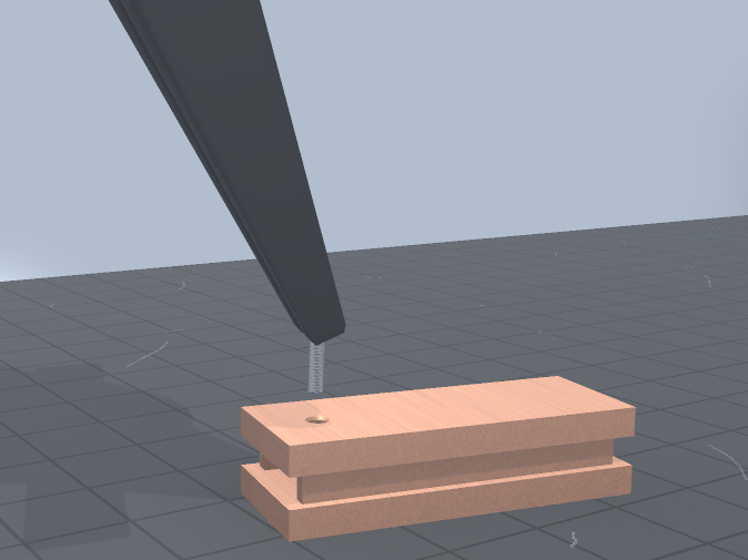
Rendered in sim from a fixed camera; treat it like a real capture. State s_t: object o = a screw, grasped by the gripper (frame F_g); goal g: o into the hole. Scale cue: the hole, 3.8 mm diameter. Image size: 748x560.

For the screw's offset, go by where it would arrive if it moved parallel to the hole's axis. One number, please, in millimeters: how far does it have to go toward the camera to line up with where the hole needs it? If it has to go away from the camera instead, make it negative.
-7 mm
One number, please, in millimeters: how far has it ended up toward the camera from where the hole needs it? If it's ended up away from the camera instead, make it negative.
+7 mm
